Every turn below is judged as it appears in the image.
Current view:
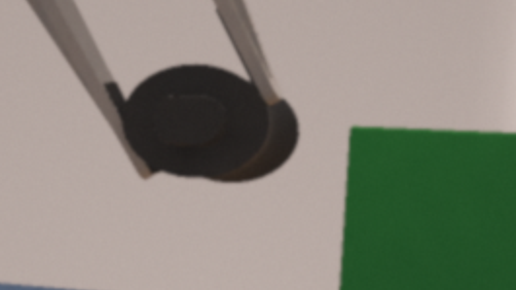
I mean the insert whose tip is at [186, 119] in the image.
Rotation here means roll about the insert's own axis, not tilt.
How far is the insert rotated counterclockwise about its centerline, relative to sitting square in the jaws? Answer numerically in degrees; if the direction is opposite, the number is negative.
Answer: -30
